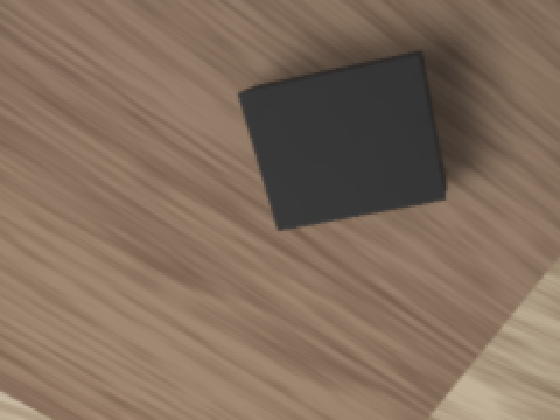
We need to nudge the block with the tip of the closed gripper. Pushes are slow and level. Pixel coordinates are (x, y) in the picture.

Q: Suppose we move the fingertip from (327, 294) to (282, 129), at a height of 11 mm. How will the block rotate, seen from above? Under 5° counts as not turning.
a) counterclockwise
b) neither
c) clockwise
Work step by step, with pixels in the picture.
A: In the picture, it goes mostly up.
The center of mass is at (349, 141).
The push's line passes left of the center of mass.
Pushing up, left of the center of mass, turns it clockwise.
Answer: c
